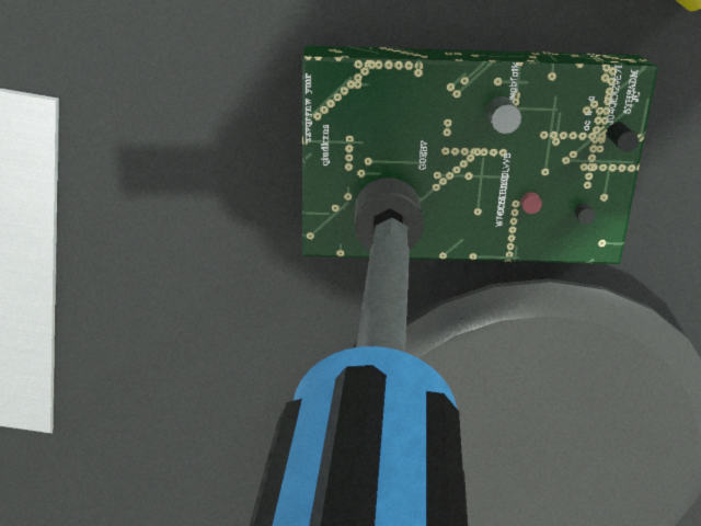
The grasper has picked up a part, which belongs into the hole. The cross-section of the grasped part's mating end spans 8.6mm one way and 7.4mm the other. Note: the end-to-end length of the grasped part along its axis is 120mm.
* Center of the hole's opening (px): (389, 226)
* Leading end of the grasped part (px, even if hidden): (391, 233)
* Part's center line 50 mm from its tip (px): (380, 347)
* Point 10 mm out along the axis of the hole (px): (391, 242)
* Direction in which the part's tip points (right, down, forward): [0.08, -0.43, 0.90]
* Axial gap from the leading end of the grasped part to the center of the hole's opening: 9.0 mm
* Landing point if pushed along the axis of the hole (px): (389, 219)
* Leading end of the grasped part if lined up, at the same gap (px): (391, 240)
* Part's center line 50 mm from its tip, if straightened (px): (404, 347)

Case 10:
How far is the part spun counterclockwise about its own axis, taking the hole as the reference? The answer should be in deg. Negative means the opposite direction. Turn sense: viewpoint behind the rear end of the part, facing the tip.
1.6

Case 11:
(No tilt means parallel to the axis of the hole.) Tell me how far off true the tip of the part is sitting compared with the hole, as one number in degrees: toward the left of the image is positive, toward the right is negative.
-4.8°

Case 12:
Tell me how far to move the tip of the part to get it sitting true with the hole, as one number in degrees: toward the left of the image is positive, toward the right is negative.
4.8°

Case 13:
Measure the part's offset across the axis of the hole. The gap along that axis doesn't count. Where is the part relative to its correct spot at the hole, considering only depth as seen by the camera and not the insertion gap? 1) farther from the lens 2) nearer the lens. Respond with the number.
2
